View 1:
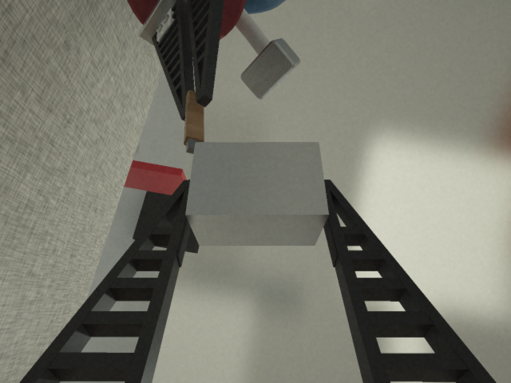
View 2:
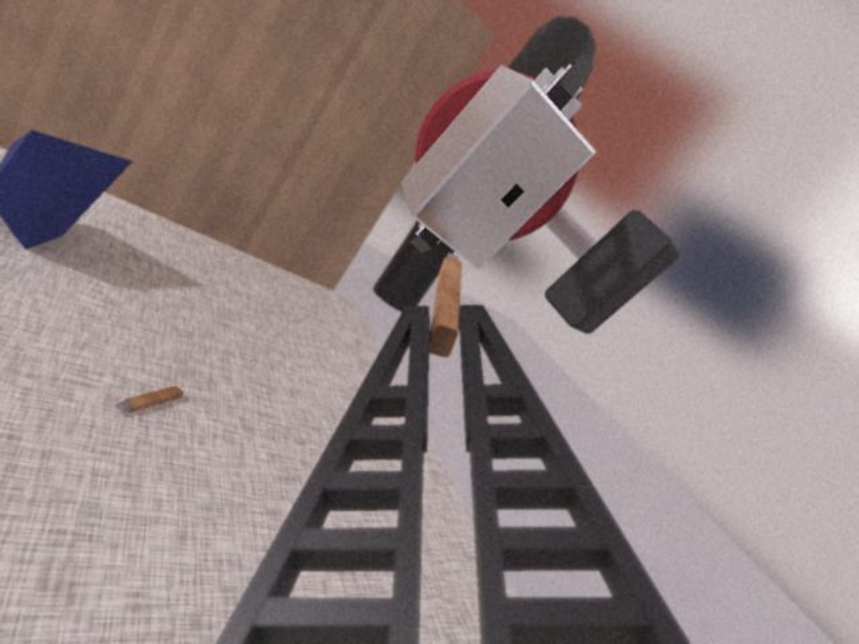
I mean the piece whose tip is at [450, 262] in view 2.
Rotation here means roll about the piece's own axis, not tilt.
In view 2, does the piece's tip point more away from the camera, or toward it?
away
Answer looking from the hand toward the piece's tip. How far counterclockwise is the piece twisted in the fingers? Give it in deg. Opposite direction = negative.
-18.4
